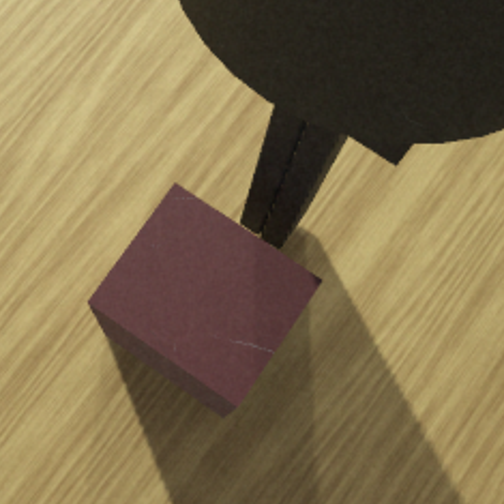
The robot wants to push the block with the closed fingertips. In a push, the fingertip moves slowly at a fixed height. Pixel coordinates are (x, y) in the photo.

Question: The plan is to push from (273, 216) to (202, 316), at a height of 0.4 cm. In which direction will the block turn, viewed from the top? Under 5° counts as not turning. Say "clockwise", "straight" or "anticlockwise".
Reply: straight
